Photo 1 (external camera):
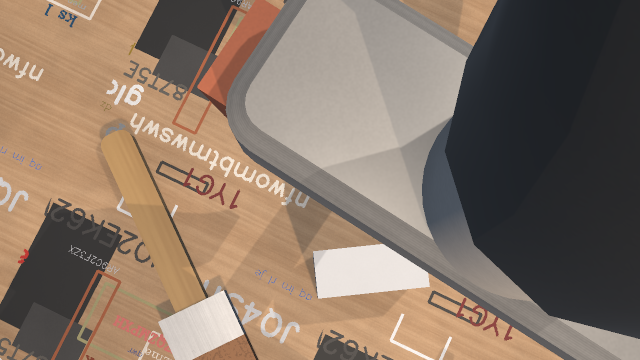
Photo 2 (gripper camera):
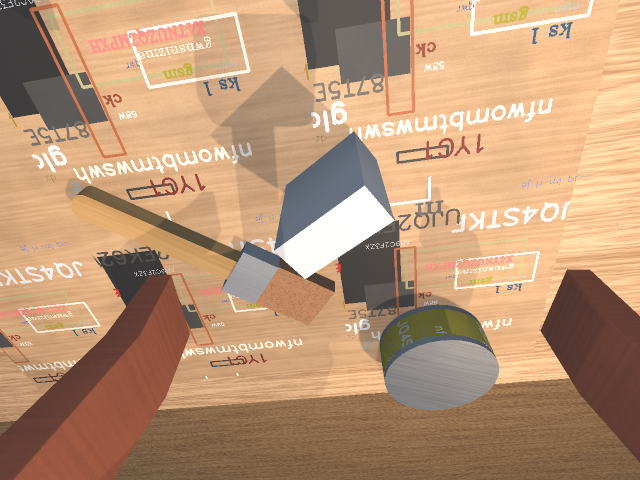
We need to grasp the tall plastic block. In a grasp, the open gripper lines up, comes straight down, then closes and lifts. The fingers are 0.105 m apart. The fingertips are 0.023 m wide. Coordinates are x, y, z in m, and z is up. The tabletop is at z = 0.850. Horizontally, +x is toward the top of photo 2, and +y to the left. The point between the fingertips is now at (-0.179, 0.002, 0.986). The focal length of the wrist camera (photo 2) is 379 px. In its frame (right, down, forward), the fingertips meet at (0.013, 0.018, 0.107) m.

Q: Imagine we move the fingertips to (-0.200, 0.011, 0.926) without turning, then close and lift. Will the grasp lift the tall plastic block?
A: No

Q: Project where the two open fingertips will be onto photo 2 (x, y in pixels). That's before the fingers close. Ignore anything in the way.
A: (212, 245) and (447, 241)

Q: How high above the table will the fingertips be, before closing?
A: 0.076 m

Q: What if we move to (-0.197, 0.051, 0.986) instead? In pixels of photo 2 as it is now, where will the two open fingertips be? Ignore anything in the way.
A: (37, 347) and (372, 344)

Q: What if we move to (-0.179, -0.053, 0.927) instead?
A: (357, 207) and (614, 202)

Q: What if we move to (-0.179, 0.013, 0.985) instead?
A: (144, 304) and (511, 299)

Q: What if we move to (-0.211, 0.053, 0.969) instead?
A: (78, 337) and (360, 334)

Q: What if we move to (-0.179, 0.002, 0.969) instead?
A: (198, 271) and (525, 267)

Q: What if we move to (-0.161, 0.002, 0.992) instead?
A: (159, 269) and (589, 263)

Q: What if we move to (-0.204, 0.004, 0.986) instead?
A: (190, 363) and (518, 360)
